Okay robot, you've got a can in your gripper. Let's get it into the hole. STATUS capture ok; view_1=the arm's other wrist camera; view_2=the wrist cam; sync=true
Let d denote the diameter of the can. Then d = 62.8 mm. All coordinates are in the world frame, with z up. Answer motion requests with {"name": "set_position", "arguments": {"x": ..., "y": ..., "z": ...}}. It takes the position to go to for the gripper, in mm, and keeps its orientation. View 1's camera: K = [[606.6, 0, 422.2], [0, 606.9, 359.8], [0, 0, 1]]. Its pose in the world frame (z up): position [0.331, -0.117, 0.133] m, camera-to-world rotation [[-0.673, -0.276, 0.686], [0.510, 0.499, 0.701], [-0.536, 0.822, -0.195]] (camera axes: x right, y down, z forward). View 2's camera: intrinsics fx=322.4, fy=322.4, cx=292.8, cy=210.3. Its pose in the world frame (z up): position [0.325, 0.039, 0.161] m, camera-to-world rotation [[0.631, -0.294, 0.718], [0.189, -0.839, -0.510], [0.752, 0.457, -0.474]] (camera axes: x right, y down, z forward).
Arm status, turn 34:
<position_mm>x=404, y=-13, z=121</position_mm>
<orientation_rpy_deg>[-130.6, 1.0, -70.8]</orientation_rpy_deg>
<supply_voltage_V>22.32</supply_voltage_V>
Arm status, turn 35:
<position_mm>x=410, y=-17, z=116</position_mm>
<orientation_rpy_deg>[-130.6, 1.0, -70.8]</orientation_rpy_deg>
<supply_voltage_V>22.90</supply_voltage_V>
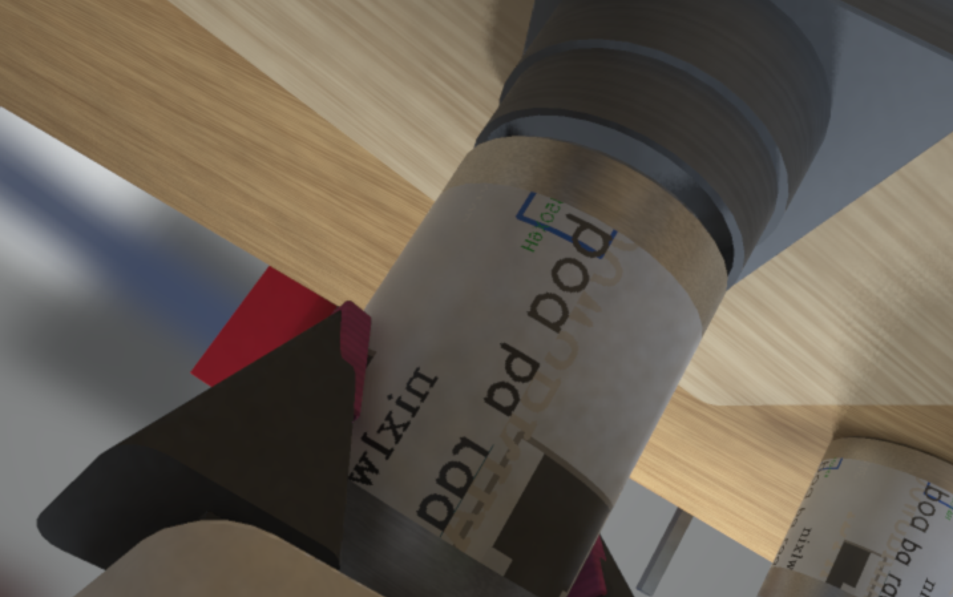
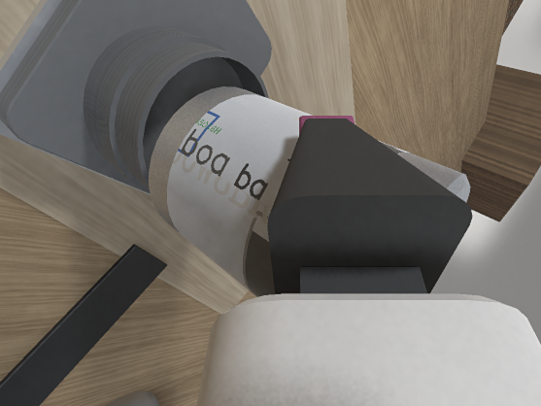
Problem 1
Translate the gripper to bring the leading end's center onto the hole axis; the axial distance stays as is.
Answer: {"name": "set_position", "arguments": {"x": 415, "y": -10, "z": 116}}

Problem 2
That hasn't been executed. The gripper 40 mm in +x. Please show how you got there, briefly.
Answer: Now at x=410, y=-17, z=116
Move by x=40, y=0, z=0
x: 410 + 40 = 450
y: -17 + 0 = -17
z: 116 + 0 = 116
Answer: {"name": "set_position", "arguments": {"x": 450, "y": -17, "z": 116}}

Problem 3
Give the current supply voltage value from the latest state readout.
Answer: 22.90 V
